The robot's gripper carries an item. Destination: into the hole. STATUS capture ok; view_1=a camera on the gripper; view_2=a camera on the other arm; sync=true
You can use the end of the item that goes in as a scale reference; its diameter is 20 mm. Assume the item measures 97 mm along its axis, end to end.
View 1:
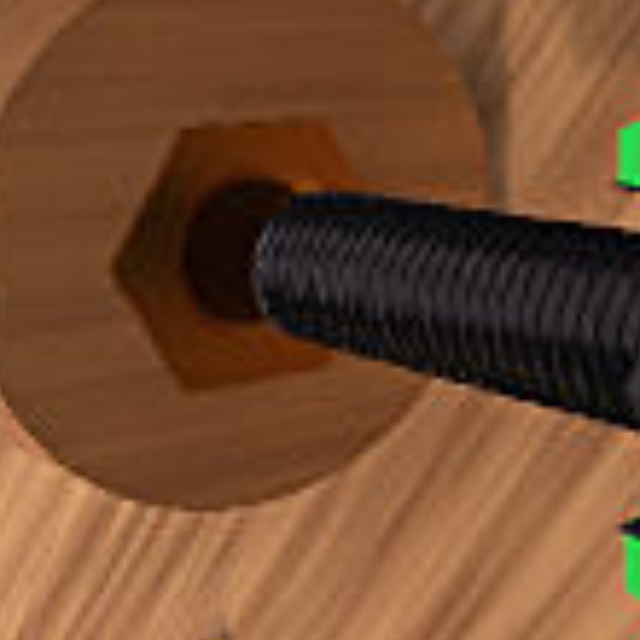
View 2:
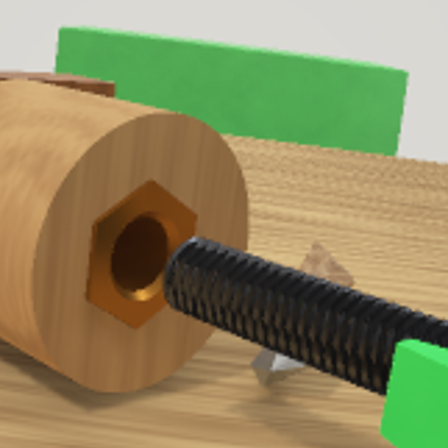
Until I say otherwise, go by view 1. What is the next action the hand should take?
It's lined up and straight, so guide it straight in.
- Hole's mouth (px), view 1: [259, 252]
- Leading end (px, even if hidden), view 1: [318, 263]
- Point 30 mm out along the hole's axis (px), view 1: [374, 275]
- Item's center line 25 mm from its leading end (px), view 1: [424, 285]
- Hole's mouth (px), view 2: [145, 256]
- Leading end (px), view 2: [189, 273]
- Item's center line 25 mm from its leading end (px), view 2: [265, 302]
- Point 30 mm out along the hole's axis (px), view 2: [229, 289]
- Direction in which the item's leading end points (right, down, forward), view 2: [-0.70, -0.20, 0.69]
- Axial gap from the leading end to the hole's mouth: 16.4 mm
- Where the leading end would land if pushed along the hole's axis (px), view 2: [145, 256]
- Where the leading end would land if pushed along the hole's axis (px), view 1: [259, 251]
